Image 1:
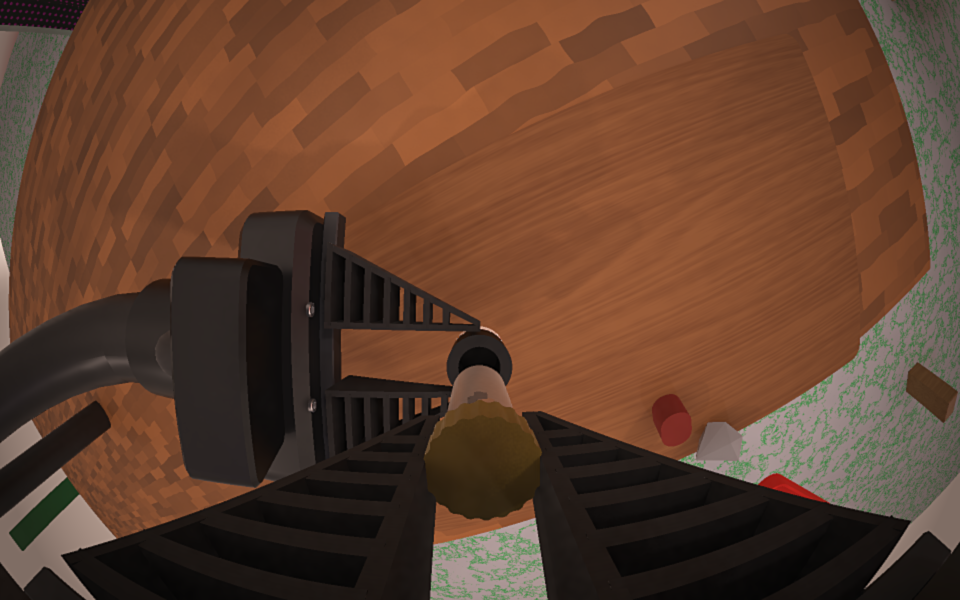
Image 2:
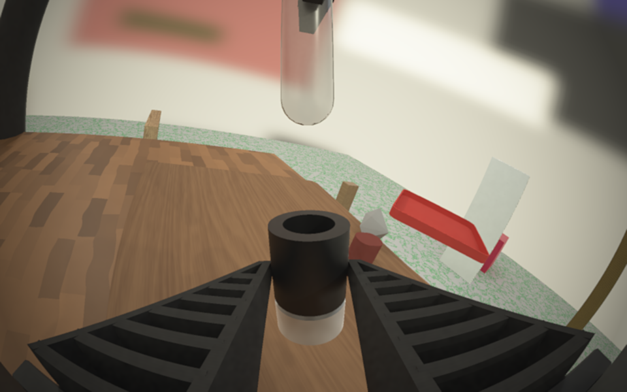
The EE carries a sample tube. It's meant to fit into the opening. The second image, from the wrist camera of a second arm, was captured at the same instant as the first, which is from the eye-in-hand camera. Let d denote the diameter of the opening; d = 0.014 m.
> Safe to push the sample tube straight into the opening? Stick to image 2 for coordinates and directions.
Yes. It's lined up and straight, so guide it straight in.
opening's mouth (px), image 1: (479, 367)
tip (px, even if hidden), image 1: (478, 385)
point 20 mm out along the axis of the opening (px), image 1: (480, 381)
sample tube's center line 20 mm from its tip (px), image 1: (480, 407)
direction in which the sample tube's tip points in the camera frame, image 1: [-0.02, -0.01, 1.00]
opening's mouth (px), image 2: (308, 223)
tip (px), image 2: (307, 125)
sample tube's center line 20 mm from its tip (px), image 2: (307, 47)
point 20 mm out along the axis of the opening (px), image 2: (307, 146)
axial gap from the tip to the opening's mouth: 25.3 mm
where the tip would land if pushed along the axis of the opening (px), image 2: (308, 223)
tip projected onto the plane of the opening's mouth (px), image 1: (478, 367)
